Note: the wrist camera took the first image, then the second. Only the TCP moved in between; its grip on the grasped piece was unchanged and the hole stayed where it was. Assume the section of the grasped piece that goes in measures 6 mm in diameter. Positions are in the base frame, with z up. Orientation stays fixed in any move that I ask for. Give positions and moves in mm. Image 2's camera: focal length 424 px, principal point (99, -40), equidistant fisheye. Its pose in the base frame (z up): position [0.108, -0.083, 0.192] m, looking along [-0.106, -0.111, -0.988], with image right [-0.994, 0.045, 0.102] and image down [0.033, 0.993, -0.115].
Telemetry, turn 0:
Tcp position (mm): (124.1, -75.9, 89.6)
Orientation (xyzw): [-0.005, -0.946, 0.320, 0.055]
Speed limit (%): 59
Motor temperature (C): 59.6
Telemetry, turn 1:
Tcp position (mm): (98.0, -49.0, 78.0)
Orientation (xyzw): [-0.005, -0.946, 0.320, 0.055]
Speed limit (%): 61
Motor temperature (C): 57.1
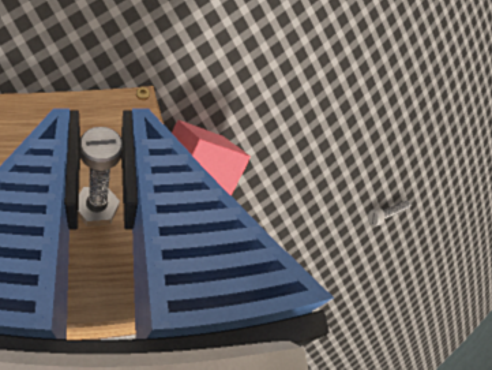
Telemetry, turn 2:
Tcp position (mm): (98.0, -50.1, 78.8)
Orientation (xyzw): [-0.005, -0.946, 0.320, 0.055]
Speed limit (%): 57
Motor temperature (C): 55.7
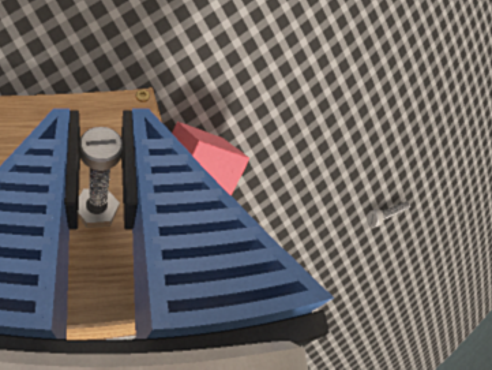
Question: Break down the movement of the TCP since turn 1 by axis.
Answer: (0.0, -1.1, 0.8)
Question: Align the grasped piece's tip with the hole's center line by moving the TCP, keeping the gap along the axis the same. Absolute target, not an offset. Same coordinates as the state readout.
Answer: (98.3, -50.4, 78.4)
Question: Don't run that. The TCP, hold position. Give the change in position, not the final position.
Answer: (0.0, 0.0, 0.0)
